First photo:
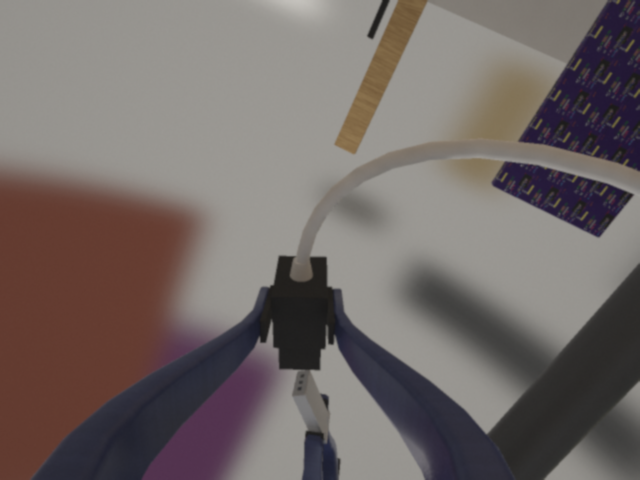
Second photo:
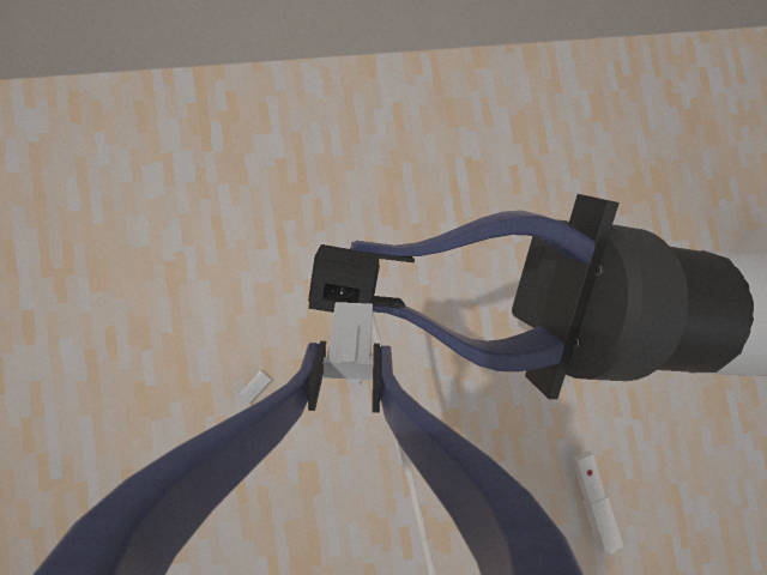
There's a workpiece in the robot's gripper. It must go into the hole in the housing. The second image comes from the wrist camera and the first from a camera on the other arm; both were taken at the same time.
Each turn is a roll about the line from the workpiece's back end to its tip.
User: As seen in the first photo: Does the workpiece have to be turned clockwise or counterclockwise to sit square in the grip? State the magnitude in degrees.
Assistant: 0 degrees
